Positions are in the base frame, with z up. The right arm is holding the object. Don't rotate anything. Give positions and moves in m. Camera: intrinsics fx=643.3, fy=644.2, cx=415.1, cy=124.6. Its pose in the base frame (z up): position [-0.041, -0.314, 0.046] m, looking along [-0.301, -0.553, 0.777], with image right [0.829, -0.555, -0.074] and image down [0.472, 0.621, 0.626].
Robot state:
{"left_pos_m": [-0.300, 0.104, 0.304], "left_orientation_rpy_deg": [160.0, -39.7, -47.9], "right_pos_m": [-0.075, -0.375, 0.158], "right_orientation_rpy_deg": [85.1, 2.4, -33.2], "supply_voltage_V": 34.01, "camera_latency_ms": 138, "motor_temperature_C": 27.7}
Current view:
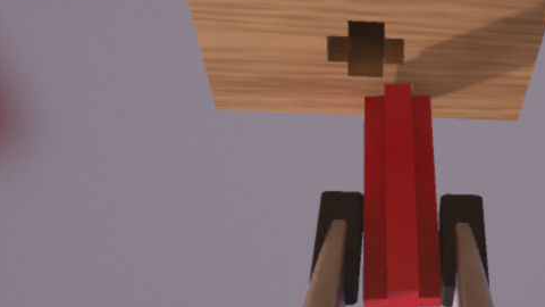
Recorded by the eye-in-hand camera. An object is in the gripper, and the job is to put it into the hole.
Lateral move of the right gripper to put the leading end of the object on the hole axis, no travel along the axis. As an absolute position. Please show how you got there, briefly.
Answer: Now at [-0.075, -0.375, 0.158]
Move by [-0.006, 0.004, -0.012]
x: -0.075 - 0.006 = -0.081
y: -0.375 + 0.004 = -0.371
z: 0.158 - 0.012 = 0.146
Answer: [-0.081, -0.371, 0.146]
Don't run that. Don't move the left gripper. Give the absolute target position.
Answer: [-0.300, 0.104, 0.304]
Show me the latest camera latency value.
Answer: 138 ms
